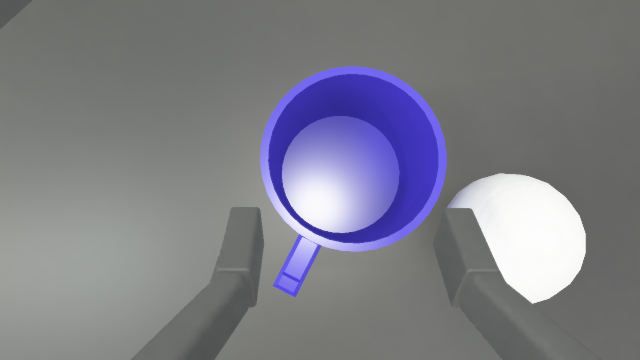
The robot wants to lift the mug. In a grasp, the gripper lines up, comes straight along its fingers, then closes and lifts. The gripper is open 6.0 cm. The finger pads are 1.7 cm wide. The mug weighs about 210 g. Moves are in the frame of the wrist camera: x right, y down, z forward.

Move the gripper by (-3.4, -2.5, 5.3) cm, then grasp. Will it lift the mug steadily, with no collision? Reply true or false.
true

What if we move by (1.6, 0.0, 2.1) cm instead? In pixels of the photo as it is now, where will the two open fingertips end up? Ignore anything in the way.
(309, 219) and (459, 220)

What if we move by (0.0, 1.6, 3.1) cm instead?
(273, 254) and (415, 255)

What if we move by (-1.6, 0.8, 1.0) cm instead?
(223, 245) and (386, 246)

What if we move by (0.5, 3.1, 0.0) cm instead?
(276, 317) and (451, 317)

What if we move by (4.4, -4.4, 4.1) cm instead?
(375, 118) and (507, 119)

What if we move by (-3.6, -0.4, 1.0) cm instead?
(169, 212) and (333, 213)

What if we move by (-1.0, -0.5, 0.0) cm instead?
(231, 213) and (407, 214)

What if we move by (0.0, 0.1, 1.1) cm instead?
(267, 224) and (428, 225)
